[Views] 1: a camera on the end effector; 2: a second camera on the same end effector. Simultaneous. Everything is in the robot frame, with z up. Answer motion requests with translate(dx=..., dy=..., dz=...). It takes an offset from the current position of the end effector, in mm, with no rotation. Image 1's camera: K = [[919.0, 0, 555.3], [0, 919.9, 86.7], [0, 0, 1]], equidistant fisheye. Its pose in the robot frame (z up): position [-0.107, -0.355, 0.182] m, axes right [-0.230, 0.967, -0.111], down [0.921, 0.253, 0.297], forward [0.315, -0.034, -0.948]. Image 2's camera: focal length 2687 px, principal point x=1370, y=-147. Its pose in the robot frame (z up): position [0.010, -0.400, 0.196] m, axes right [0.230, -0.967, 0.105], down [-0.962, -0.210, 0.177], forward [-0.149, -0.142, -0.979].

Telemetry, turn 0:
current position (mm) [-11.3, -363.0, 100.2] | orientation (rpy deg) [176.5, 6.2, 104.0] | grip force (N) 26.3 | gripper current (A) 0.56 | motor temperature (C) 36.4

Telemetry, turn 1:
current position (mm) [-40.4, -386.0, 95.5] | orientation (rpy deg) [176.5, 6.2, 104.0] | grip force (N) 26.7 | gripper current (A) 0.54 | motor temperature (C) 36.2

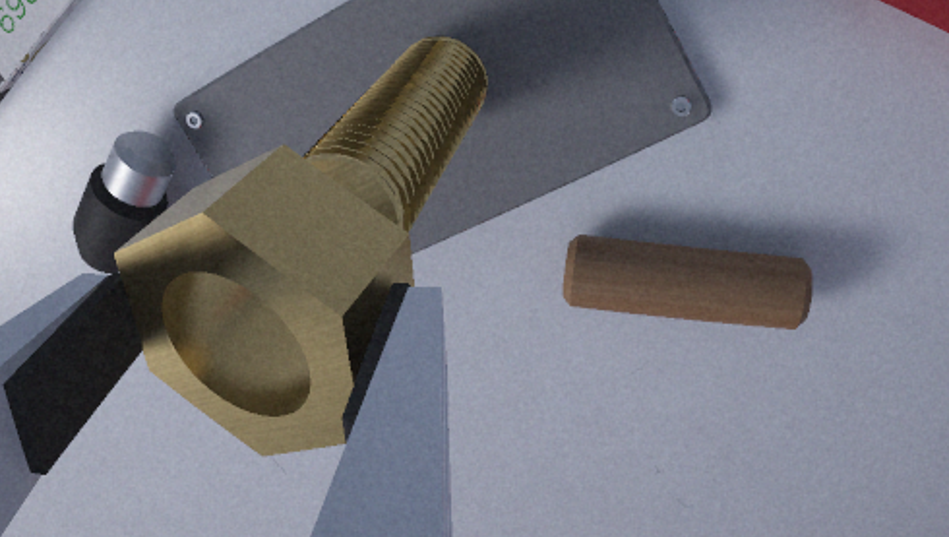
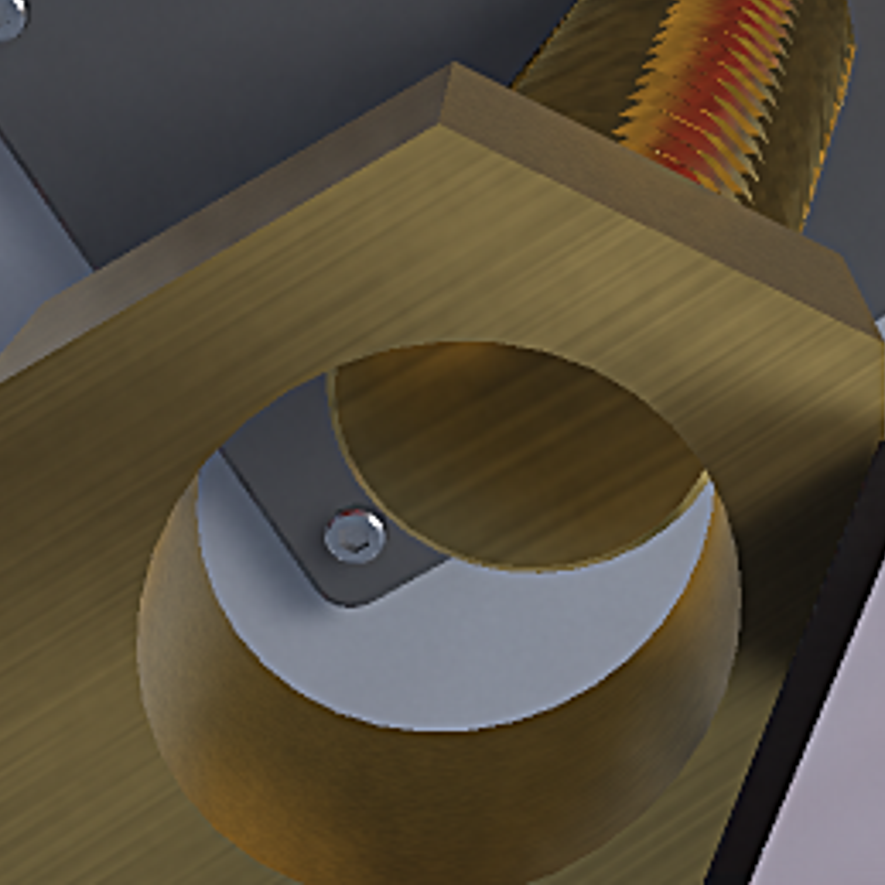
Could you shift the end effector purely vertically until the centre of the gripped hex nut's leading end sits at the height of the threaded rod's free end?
translate(dx=0.0, dy=0.0, dz=-13.6)
